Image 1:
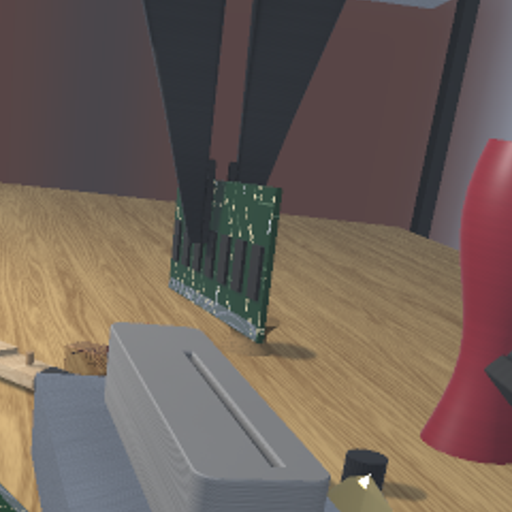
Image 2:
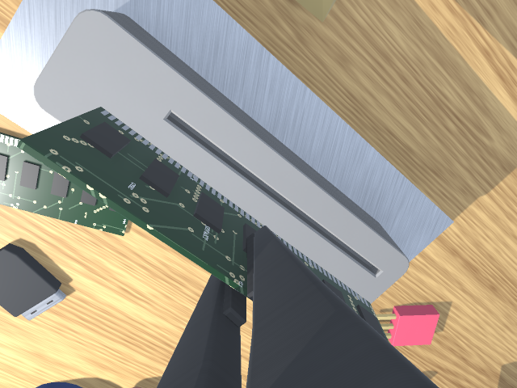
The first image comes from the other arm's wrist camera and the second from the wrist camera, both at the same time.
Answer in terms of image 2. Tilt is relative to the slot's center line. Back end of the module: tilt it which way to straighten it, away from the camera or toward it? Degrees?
Away from the camera, 3°
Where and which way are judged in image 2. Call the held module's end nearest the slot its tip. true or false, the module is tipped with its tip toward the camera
false
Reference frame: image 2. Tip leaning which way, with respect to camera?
Away from the camera.
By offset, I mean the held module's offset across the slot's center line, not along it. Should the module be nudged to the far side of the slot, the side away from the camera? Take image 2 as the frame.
Yes
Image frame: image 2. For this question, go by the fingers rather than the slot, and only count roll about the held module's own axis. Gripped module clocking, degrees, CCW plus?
+10°
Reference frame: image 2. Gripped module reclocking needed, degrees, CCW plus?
-10°
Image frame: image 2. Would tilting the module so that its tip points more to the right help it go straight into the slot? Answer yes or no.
no
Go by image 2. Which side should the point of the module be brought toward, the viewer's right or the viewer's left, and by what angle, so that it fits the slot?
The viewer's left, 3°
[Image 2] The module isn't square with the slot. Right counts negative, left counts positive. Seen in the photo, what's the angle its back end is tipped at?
3°
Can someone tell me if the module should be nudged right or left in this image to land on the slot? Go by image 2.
It should be nudged right.
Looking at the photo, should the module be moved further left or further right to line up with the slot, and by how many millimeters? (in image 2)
Further right, 12.6 mm
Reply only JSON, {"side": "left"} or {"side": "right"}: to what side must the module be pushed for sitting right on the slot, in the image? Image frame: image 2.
{"side": "right"}
